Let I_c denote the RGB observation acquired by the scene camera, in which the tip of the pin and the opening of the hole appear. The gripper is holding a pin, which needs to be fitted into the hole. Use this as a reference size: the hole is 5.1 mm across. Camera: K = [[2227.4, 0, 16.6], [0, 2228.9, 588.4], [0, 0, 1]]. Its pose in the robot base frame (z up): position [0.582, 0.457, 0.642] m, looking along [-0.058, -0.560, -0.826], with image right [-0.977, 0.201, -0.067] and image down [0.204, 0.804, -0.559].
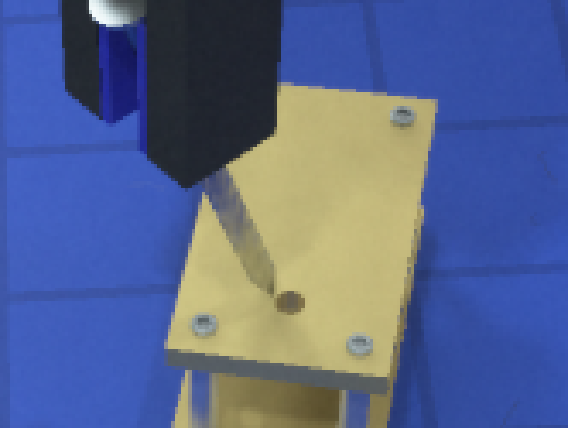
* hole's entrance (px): x=290, y=302
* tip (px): x=273, y=295
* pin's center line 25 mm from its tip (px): x=231, y=212
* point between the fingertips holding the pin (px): x=169, y=112
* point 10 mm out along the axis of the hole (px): x=292, y=262
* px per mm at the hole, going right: 6.0

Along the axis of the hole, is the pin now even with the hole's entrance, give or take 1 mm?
yes
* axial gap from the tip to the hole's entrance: 0.3 mm
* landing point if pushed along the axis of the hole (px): x=272, y=296

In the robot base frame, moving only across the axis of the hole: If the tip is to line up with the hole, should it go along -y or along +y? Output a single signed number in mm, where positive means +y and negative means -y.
+2.1

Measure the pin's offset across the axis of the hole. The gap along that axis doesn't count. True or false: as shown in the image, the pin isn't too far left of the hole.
False

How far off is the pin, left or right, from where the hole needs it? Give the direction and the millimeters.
2.9 mm left

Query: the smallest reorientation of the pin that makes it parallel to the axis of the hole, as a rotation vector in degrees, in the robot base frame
[4, -18, 0]

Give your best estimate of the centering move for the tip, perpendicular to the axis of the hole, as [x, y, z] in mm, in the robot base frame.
[-2.4, 2.1, 0.0]

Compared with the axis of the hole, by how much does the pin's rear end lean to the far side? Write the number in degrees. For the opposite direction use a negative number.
-9

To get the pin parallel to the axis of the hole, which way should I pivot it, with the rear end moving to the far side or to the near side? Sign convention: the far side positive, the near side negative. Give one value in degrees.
+9

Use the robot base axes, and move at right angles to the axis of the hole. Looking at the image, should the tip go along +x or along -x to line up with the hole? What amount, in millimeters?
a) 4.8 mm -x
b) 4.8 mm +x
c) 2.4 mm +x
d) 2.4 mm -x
d
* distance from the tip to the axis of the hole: 3.2 mm
